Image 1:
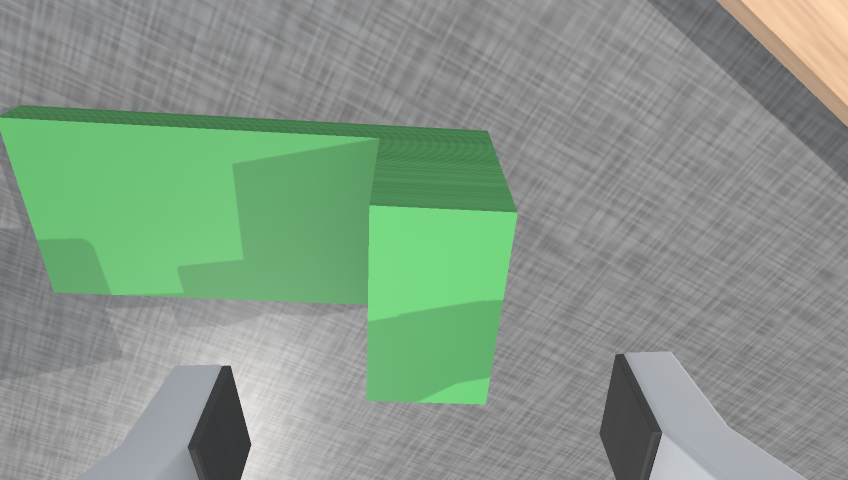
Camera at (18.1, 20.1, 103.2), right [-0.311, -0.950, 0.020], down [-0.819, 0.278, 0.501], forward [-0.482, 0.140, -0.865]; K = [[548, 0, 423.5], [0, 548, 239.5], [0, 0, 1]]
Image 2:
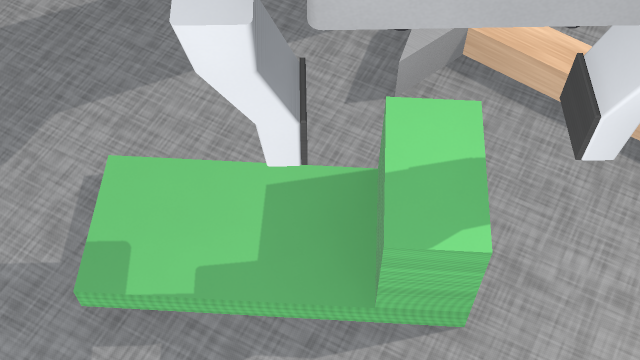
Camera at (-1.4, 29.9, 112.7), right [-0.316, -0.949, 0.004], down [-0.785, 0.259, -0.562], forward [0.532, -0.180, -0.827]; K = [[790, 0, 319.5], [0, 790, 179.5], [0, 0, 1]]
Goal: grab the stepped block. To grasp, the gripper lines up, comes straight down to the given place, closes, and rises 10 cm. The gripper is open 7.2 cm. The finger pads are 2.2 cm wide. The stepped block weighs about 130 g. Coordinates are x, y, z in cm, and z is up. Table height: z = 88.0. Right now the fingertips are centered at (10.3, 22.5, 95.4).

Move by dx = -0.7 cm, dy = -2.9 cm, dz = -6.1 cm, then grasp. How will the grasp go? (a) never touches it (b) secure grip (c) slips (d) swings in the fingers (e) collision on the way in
e

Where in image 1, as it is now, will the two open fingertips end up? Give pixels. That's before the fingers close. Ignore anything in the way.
(399, 240) and (644, 233)

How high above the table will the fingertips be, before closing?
1.3 cm

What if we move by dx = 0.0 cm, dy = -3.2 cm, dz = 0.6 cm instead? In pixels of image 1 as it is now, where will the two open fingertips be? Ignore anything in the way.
(394, 387) and (792, 376)

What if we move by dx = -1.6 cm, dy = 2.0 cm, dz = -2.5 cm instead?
(227, 391) and (509, 383)
